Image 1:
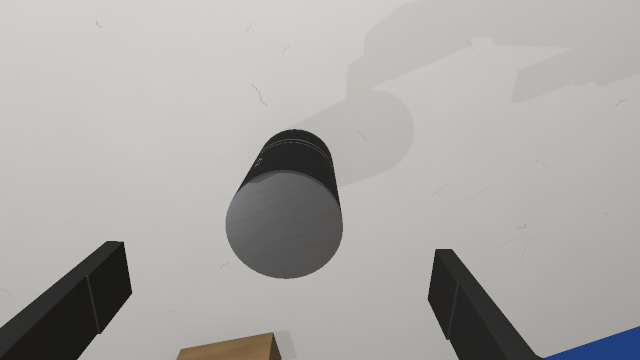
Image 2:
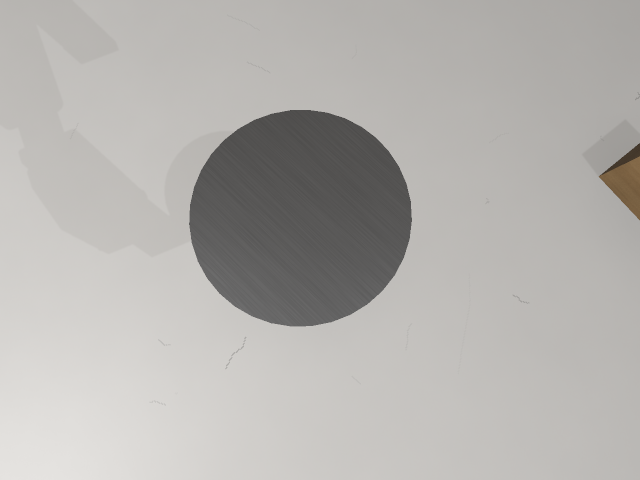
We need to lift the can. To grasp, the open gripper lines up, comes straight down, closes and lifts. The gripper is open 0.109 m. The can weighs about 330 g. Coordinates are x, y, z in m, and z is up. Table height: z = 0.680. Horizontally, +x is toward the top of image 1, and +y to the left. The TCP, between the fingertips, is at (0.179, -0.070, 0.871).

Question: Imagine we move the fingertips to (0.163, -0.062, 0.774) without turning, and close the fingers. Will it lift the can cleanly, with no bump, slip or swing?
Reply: Yes

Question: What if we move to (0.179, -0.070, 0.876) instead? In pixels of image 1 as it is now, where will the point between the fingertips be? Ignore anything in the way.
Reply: (281, 279)
